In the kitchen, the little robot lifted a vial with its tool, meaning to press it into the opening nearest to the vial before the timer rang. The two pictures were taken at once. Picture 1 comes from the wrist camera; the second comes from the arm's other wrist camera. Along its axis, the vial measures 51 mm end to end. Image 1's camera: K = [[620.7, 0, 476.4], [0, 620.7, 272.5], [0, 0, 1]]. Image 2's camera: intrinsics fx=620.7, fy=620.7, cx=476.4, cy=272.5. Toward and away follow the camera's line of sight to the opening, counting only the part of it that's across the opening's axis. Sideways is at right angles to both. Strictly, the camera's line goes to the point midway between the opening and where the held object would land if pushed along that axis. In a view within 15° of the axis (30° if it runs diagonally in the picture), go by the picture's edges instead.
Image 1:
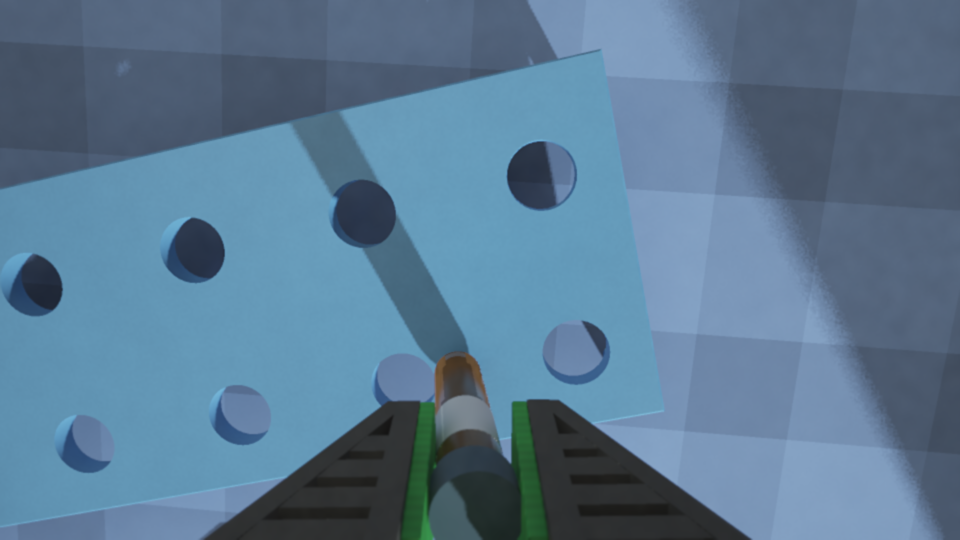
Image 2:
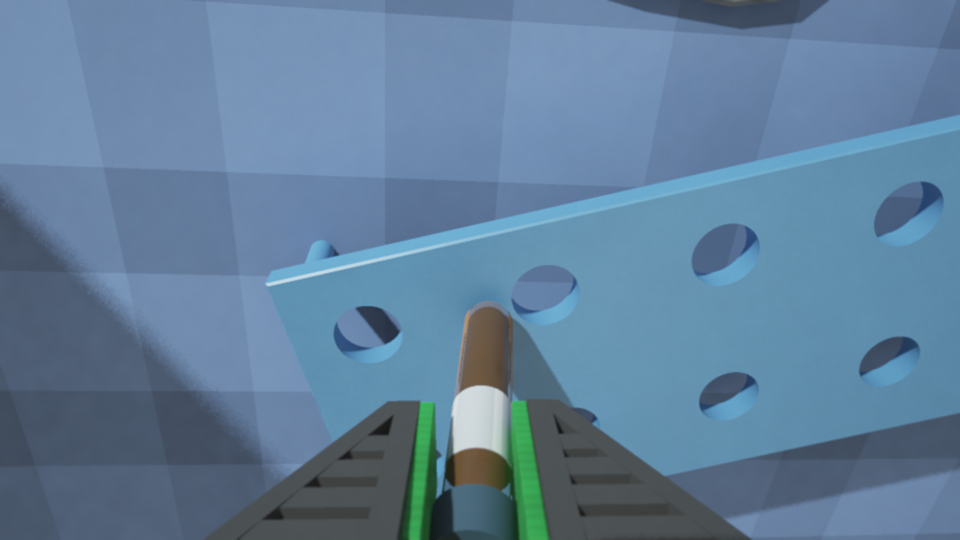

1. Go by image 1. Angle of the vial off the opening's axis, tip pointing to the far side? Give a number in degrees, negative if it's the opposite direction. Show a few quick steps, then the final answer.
Tip at (457, 372)
50 mm back along its center line: (476, 511)
If it were straight, that would be at (416, 518)
The difference has a component of 26.0 px to the near side
At about 8.16 px/mm, that's 26.0 / 8.16 = 3.2 mm
Its tail end leans asin(3.2 / 50) = 4° that way, so its tip points to the far side
Answer: 4

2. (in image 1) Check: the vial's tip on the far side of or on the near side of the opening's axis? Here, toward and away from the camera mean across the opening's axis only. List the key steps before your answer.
Image 1: tip at (457, 372), opening at (403, 384)
Image 2: tip at (488, 320), opening at (545, 295)
Let g be the gap along the axis, d the offset away from image 1's camera, and s the offset to the right in image 1
s ≈ 8.8 mm
In image 1 it looks -6.6 mm out along the axis: 0.38 g + 0.92 d - 0.09 s = -6.6
In image 2 it looks 0.8 mm out along the axis: 0.52 g - 0.64 d - 0.57 s = 0.8
Solving: g = 2.3 mm, d = -7.2 mm
Answer: near side

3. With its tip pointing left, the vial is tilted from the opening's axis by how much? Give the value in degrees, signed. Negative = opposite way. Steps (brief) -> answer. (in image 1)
Tip at (457, 372)
50 mm back along its center line: (476, 511)
If it were straight, that would be at (416, 518)
The difference has a component of 53.1 px right
At about 8.91 px/mm, that's 53.1 / 8.91 = 6.0 mm
Its tail end leans asin(6.0 / 50) = 7° that way, so its tip points left
Answer: 7
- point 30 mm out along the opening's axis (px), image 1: (368, 454)
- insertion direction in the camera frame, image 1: [0.06, -0.17, 0.98]
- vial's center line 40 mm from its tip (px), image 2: (477, 487)
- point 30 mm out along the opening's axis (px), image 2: (582, 397)
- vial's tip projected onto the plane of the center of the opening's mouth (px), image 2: (487, 313)
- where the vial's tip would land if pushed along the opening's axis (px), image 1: (458, 368)

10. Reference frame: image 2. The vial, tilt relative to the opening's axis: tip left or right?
right

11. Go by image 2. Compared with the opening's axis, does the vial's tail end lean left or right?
left

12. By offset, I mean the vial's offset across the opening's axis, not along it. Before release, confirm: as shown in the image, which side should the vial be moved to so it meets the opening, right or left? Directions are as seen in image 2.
Right
